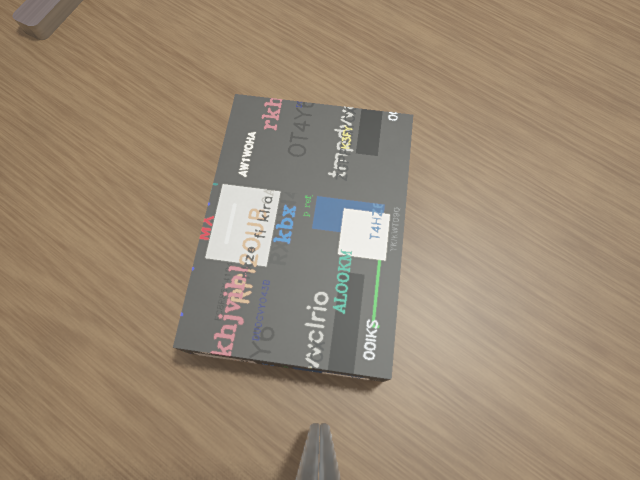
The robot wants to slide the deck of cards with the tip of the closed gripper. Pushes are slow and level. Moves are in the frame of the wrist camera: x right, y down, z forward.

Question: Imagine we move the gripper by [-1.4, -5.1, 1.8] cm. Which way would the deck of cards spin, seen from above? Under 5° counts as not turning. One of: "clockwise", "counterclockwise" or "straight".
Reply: clockwise

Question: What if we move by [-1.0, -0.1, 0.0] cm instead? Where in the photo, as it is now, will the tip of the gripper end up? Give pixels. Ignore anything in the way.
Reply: [288, 425]
